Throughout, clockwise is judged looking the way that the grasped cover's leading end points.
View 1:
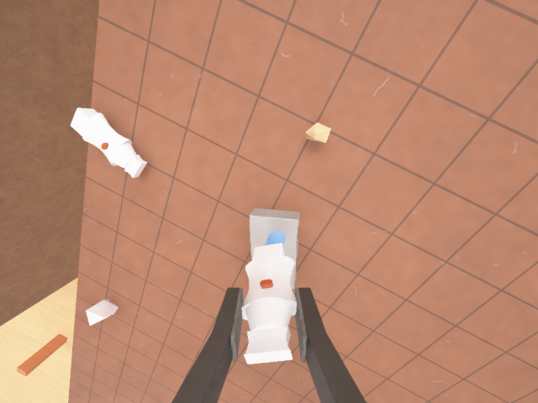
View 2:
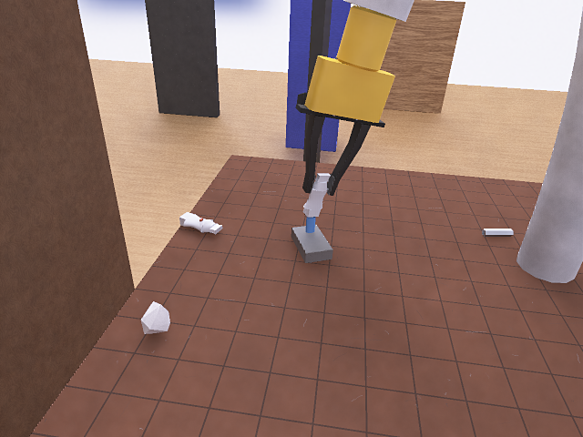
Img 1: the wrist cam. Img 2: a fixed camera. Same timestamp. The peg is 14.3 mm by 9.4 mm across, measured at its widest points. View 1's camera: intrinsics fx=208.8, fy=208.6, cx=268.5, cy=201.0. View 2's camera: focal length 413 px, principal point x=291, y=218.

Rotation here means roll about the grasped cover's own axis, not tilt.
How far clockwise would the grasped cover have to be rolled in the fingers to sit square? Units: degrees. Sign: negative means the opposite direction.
12
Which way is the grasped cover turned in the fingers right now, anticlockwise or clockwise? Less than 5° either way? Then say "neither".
Anticlockwise
